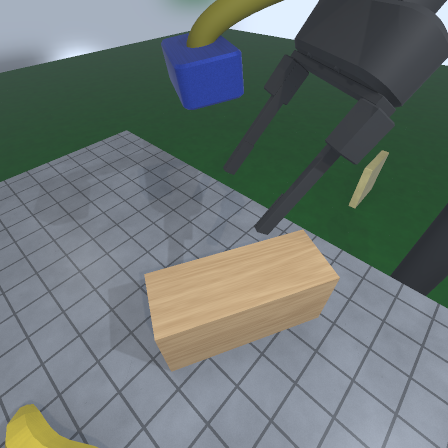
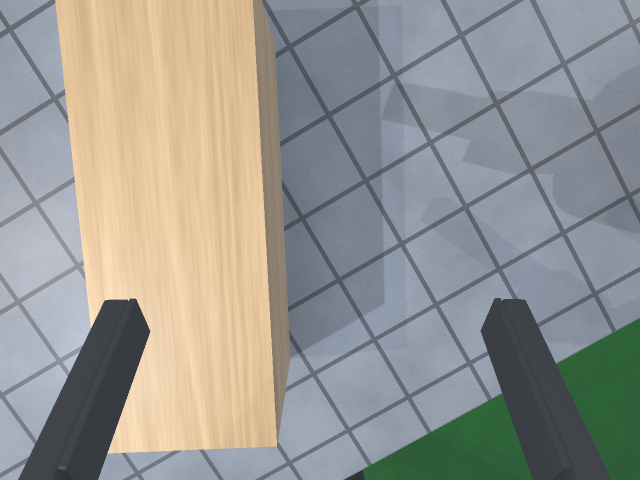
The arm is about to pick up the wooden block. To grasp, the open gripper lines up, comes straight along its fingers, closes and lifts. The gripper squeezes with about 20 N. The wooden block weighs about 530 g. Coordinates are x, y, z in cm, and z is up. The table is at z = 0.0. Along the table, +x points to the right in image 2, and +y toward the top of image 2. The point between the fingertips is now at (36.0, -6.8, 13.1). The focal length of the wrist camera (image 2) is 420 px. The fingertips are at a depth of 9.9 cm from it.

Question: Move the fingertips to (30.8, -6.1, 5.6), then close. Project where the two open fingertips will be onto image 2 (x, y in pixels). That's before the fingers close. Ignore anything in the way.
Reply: (89, 244) and (286, 244)

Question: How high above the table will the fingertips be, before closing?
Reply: 5.6 cm

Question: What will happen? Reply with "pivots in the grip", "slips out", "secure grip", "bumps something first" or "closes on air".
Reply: secure grip

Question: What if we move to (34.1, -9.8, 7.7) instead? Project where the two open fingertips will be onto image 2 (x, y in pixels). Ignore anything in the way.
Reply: (155, 348) and (372, 348)

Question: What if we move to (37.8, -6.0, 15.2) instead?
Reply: (193, 306) and (626, 305)

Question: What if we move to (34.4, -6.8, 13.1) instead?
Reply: (74, 314) and (417, 314)

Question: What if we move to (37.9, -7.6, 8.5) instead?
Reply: (255, 296) and (486, 296)

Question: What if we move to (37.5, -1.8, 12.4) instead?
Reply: (207, 100) and (543, 102)

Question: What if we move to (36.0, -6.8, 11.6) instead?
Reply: (167, 297) and (463, 297)
